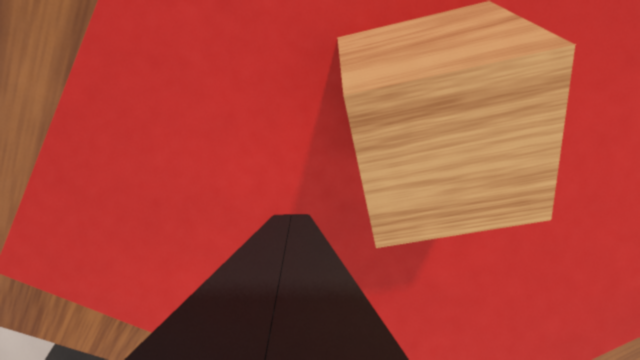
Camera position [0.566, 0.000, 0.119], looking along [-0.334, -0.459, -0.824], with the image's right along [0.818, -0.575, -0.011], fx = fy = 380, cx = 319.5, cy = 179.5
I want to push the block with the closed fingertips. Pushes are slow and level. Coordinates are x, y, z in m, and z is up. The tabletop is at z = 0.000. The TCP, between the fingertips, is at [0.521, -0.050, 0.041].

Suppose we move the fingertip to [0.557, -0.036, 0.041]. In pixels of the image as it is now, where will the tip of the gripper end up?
[383, 108]

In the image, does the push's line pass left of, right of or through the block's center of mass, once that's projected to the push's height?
Left of it

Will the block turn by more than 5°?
Yes.
